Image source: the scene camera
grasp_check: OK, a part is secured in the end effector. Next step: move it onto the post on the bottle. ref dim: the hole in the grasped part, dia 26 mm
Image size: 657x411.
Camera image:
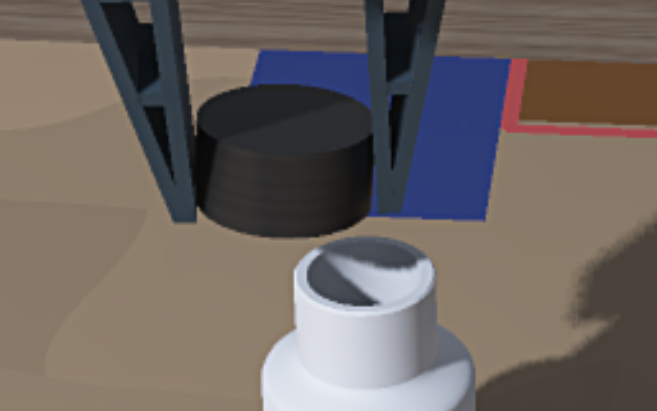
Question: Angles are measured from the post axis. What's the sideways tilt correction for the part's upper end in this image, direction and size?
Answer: Left, 4.2°
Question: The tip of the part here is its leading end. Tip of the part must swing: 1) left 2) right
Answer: 2
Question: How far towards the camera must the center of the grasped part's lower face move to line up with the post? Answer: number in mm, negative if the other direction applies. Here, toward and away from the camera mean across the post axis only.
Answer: -0.7
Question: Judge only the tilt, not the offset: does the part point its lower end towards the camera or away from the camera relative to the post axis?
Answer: towards
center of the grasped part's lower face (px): [284, 202]
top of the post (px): [364, 273]
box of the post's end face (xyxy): [296, 236, 433, 311]
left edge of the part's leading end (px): [195, 199]
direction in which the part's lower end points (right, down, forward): [-0.06, 0.86, 0.50]
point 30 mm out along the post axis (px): [358, 119]
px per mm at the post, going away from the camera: 3.3
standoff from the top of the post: 15.2 mm
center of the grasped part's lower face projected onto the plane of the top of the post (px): [288, 278]
